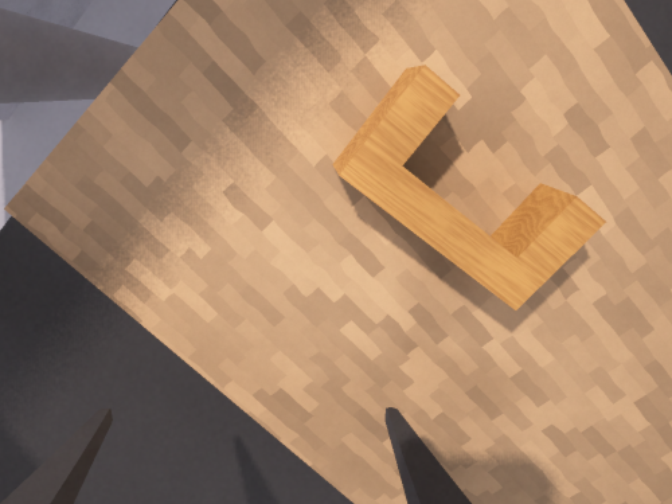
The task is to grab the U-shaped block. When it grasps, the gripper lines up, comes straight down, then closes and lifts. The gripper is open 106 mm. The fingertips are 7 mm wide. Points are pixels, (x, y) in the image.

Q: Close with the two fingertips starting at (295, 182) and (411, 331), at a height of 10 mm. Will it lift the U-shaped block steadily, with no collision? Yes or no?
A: No
